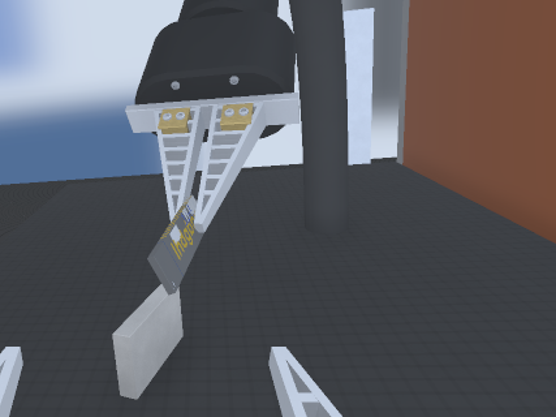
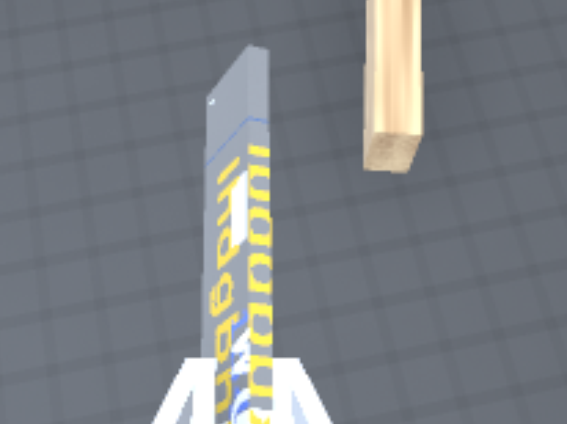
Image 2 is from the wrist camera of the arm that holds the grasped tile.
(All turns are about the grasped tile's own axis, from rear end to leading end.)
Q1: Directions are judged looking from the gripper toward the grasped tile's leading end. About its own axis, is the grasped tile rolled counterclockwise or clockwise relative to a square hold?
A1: clockwise
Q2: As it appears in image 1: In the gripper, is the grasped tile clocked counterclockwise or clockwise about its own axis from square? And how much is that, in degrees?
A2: 23 degrees counterclockwise
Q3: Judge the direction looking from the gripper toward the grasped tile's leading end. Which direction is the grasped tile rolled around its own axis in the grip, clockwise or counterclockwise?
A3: clockwise
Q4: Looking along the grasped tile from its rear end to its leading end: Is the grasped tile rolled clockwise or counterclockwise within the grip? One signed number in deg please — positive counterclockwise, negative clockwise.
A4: -23
